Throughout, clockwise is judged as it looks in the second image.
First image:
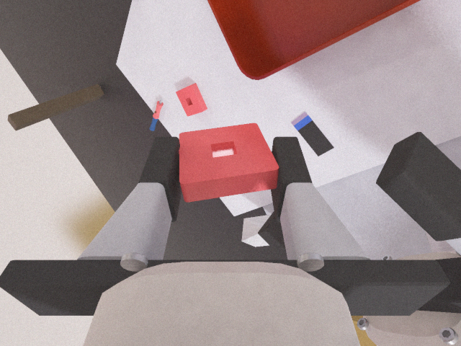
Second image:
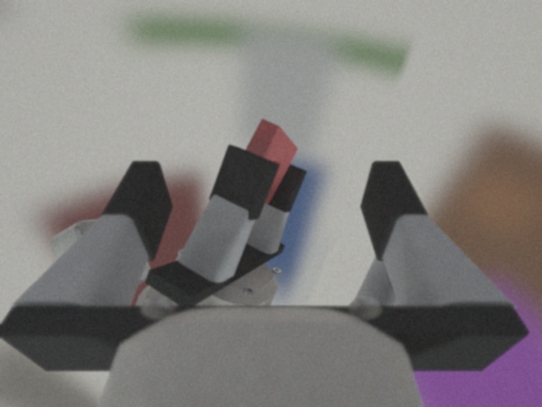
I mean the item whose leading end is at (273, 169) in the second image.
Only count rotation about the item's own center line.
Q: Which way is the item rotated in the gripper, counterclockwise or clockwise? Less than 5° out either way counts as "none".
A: Clockwise
